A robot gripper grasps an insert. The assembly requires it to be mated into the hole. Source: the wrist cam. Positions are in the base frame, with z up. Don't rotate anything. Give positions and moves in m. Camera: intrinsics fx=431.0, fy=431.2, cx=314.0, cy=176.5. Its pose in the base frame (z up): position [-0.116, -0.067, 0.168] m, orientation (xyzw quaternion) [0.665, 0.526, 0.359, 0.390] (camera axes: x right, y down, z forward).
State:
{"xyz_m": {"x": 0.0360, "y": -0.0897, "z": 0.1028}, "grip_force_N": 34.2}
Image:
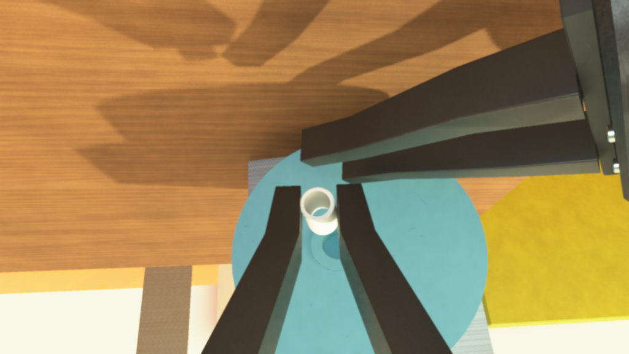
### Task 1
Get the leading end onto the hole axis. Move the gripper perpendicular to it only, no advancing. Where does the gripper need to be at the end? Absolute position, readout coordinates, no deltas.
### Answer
{"x": 0.0363, "y": -0.0860, "z": 0.1030}
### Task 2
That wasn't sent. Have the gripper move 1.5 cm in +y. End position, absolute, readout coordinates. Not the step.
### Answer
{"x": 0.0360, "y": -0.0747, "z": 0.1028}
